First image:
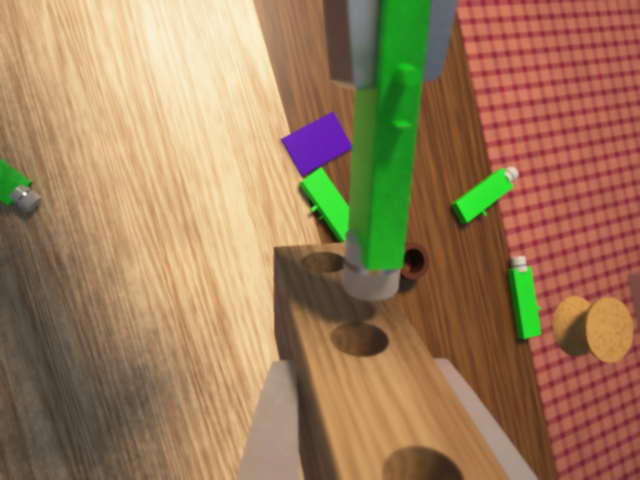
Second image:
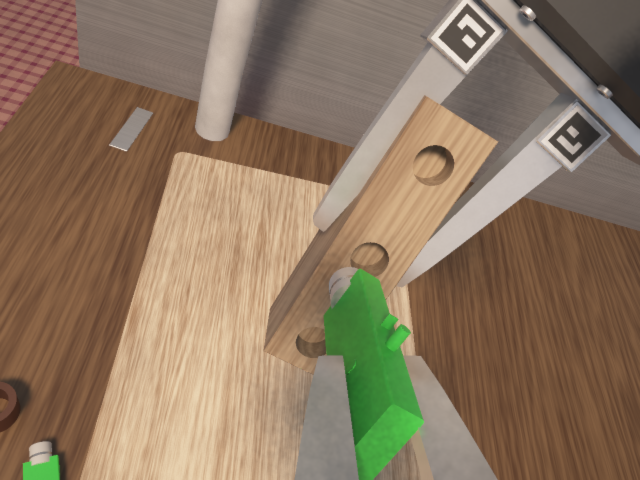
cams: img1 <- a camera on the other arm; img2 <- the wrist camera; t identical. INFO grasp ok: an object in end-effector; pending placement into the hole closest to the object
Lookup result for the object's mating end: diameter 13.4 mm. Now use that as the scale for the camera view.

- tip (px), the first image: (370, 286)
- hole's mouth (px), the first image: (359, 338)
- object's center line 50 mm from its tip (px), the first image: (386, 70)
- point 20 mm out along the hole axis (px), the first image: (365, 262)
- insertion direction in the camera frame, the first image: [-0.03, 0.91, 0.42]
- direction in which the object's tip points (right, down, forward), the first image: [-0.02, 0.90, 0.43]
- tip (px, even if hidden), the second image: (348, 284)
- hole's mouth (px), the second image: (369, 260)
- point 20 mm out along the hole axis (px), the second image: (376, 286)
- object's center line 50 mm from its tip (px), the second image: (365, 374)
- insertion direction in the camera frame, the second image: [-0.02, -0.37, 0.93]
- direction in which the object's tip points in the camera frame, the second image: [-0.03, -0.37, 0.93]
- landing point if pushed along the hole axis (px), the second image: (346, 273)
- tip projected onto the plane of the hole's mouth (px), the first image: (367, 317)

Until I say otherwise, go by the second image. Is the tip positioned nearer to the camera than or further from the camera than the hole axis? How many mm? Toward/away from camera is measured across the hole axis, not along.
further, 3.1 mm

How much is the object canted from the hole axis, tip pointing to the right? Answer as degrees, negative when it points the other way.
-1

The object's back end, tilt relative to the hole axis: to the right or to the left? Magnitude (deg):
right, 1°
